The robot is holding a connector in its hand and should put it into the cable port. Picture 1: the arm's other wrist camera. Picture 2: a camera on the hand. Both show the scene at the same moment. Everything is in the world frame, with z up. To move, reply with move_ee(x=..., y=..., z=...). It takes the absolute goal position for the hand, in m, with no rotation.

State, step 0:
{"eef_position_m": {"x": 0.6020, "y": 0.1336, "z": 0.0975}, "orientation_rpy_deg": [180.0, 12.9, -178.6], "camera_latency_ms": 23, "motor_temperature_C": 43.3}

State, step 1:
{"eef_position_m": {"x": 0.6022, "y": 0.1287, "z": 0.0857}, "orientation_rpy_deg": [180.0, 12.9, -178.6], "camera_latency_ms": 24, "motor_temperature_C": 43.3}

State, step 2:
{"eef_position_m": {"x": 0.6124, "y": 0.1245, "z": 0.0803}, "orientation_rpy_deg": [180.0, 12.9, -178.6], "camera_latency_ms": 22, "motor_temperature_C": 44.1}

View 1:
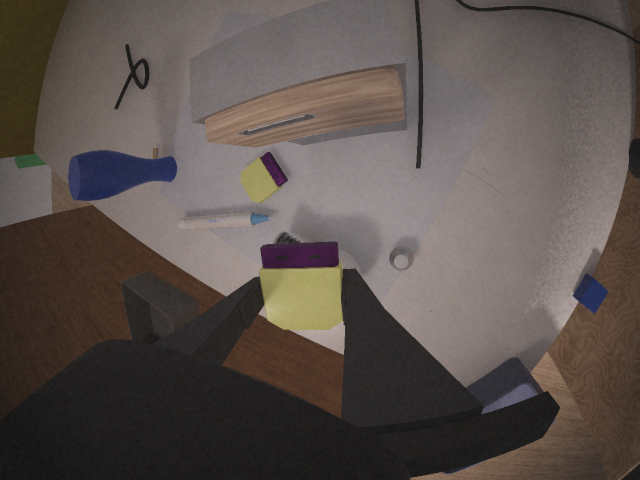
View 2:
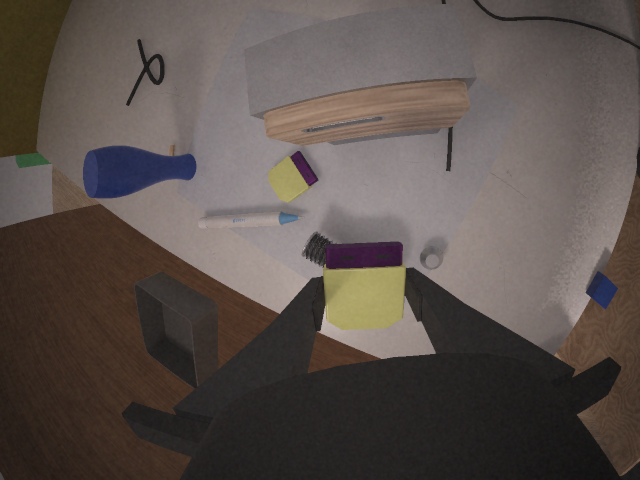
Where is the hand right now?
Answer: {"x": 0.6124, "y": 0.1245, "z": 0.0803}

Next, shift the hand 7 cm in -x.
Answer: move_ee(x=0.5424, y=0.1245, z=0.0803)

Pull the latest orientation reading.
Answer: [180.0, 12.9, -178.6]

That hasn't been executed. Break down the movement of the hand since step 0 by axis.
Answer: {"x": 0.0104, "y": -0.0091, "z": -0.0172}
